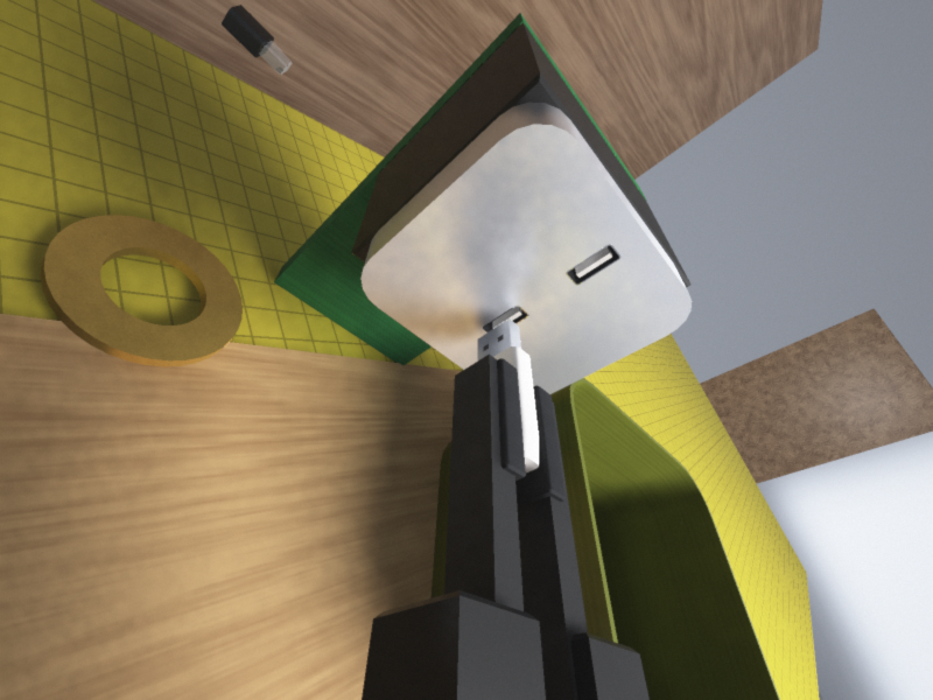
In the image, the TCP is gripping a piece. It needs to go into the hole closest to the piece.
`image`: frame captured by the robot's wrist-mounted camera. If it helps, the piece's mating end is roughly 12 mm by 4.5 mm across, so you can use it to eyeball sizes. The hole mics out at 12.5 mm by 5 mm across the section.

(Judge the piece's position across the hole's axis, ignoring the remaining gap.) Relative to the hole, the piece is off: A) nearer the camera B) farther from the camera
B
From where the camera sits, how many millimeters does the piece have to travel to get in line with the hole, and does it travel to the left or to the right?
2.3 mm, to the right
